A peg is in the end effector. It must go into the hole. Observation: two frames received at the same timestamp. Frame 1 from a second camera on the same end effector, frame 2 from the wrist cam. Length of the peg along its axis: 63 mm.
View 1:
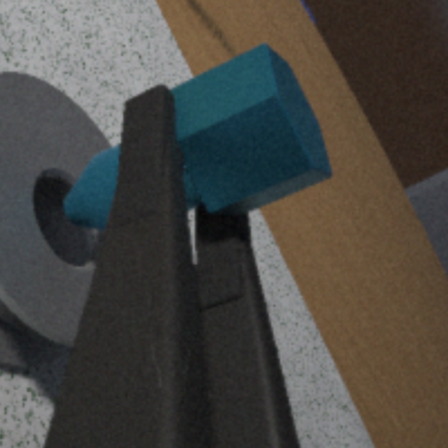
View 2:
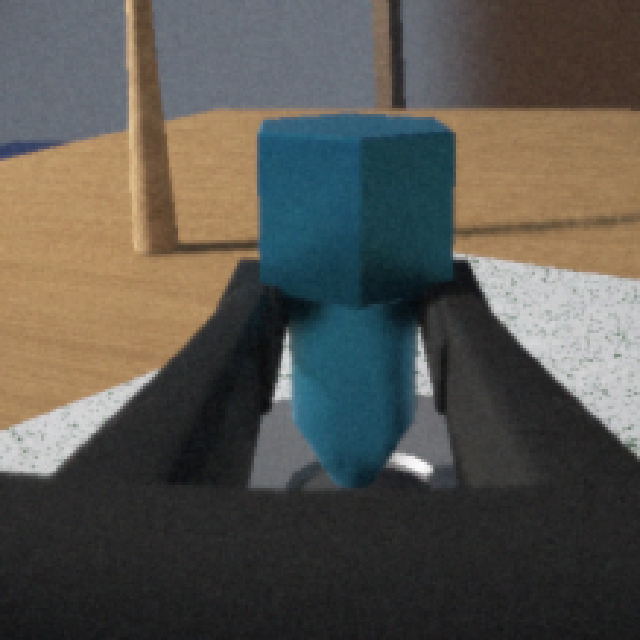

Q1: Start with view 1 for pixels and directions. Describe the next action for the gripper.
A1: It's lined up and straight, so guide it straight in.

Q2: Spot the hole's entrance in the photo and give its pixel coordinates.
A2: (70, 218)

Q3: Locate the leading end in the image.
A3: (73, 211)

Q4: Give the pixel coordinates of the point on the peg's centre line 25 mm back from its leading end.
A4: (156, 175)

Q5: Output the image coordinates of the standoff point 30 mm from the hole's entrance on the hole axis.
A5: (166, 173)

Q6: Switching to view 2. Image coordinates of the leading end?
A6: (353, 476)

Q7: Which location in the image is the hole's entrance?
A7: (363, 487)

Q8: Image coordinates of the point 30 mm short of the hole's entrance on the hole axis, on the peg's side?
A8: (356, 334)

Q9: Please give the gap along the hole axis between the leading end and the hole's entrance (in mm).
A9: 2.5

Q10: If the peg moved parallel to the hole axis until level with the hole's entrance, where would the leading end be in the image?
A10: (354, 488)

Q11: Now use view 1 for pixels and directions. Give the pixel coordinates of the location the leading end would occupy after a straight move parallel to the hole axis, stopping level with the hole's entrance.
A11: (66, 214)
